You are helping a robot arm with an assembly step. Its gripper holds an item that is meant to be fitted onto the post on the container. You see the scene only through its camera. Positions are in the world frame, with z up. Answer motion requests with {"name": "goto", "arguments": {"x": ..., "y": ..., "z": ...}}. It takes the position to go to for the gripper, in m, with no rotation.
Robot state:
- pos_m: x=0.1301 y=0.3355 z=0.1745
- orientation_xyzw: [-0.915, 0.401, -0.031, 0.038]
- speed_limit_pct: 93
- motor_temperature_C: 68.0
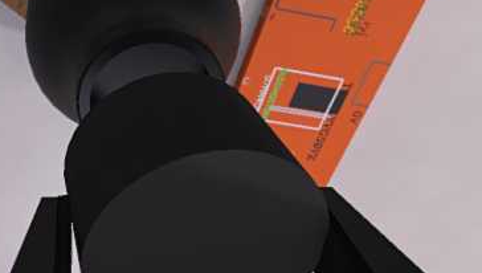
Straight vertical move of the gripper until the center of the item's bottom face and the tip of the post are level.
{"name": "goto", "arguments": {"x": 0.1301, "y": 0.3355, "z": 0.1433}}
